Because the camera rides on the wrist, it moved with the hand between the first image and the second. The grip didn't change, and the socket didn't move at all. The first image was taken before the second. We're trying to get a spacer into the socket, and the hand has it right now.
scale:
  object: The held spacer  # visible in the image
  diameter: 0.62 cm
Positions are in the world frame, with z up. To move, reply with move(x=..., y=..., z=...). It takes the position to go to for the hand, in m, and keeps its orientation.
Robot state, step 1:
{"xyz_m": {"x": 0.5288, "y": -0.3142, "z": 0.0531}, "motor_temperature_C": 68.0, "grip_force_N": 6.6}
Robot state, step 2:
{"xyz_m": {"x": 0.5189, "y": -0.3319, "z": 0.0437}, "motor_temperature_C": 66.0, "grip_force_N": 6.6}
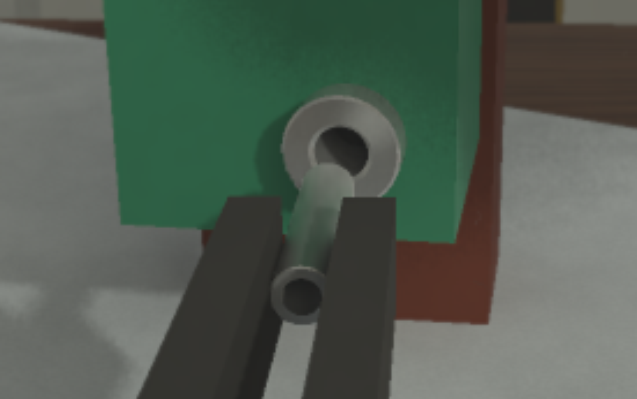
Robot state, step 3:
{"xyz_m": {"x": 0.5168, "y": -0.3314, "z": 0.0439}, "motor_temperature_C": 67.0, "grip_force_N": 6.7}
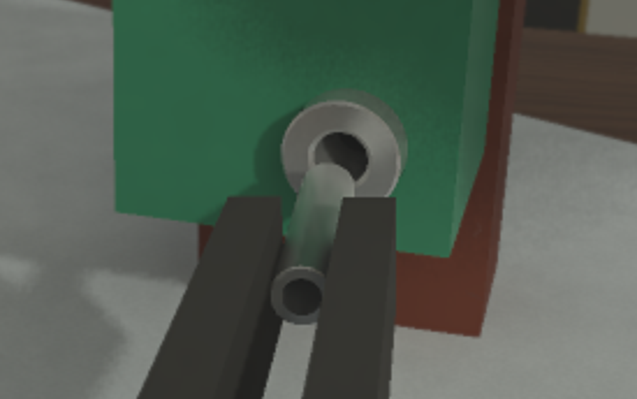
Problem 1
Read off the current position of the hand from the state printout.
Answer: {"x": 0.5168, "y": -0.3314, "z": 0.0439}
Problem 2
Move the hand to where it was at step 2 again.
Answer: move(x=0.5189, y=-0.3319, z=0.0437)
